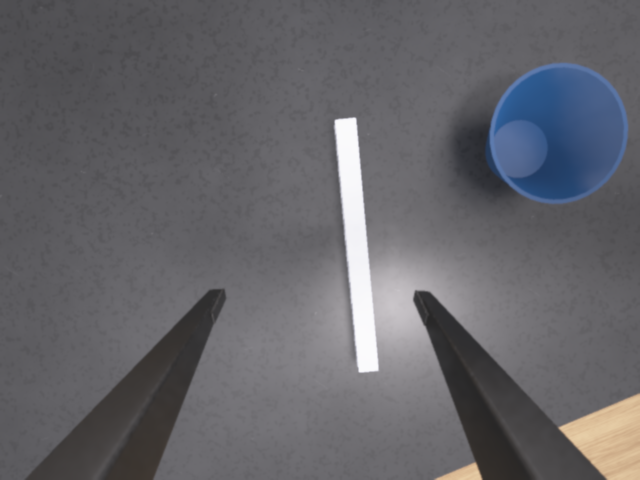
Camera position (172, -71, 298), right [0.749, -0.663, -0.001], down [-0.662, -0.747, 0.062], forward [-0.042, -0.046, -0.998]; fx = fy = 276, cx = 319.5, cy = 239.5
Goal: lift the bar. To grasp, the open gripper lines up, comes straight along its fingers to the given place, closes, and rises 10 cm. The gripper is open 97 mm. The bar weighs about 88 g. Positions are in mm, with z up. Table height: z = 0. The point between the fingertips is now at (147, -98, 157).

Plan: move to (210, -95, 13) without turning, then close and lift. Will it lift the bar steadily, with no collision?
Yes.

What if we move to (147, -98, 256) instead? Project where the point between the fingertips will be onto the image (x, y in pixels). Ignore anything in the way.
(318, 456)

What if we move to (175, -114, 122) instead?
(368, 270)

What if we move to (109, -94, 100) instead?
(276, 304)

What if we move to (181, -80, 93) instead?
(337, 223)
